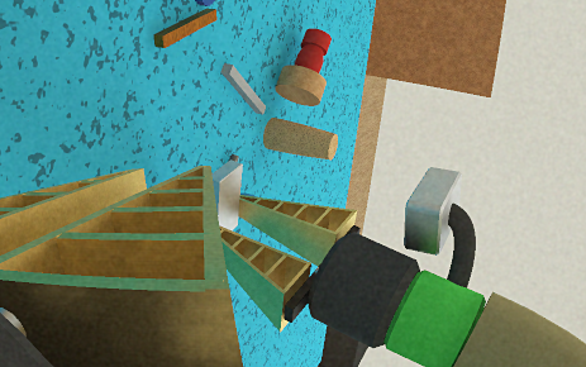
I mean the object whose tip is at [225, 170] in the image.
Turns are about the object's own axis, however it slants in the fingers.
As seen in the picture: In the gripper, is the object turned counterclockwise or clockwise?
Counterclockwise
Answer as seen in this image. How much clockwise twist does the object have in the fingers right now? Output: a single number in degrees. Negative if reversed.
-7
